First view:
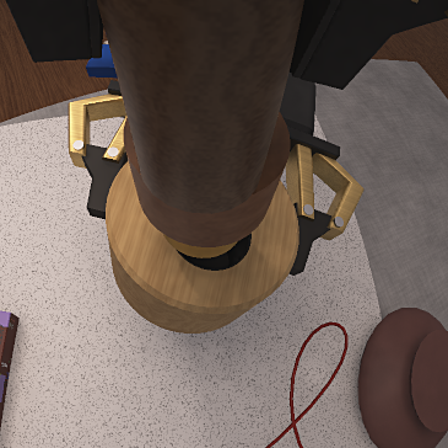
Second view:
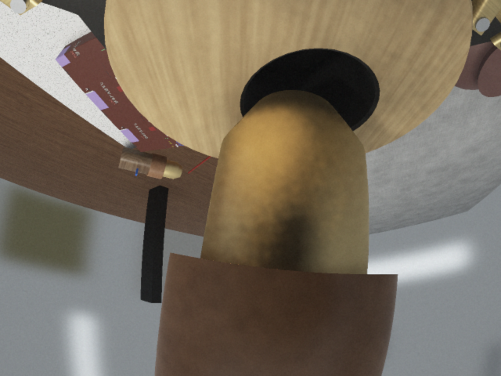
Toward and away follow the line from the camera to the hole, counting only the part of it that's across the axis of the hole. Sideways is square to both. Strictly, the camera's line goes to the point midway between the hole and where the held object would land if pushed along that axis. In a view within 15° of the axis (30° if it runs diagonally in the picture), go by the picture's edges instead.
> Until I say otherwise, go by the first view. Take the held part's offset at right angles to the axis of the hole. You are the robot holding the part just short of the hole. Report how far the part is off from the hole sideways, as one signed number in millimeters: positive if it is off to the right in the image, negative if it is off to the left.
-3.0 mm
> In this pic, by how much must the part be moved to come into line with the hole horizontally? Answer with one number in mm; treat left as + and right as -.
-3.0 mm
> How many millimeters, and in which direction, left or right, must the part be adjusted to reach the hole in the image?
3.0 mm, right
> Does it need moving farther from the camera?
Yes.
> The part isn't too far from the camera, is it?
No, it isn't.
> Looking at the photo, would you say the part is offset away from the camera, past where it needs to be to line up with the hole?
No
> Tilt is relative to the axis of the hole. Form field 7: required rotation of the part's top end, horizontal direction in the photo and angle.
Right, 8°
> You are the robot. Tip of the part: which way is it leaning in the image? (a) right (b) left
a
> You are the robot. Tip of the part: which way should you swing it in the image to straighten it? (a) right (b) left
b
